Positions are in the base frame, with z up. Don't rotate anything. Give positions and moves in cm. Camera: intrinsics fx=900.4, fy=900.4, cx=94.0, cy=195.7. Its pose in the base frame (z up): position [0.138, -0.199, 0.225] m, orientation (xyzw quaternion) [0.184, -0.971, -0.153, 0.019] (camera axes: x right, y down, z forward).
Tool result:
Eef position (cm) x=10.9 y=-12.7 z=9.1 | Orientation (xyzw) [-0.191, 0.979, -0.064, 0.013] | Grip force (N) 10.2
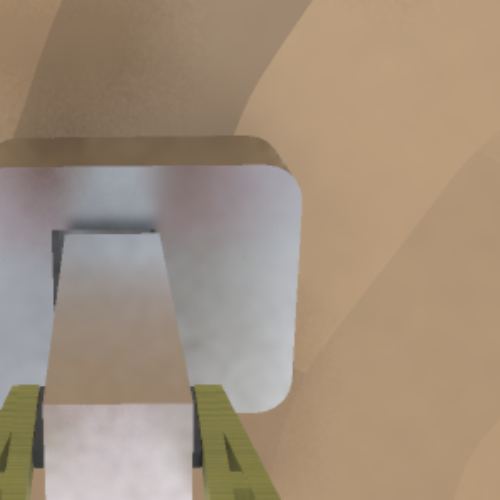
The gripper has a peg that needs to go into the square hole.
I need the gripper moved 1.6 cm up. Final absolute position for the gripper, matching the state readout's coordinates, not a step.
x=10.9 y=-12.7 z=10.7
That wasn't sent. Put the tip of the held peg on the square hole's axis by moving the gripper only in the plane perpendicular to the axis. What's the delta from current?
x=0.1 y=0.3 z=0.0
